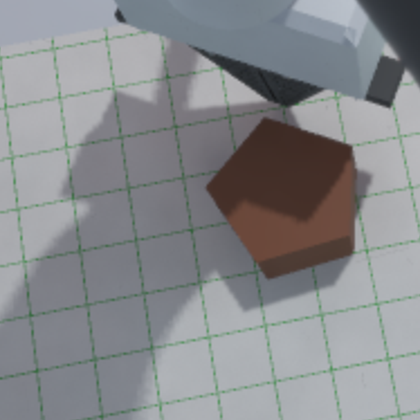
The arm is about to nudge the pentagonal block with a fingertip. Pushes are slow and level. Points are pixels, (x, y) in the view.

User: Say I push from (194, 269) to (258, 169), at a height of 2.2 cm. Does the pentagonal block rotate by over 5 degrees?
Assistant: Yes
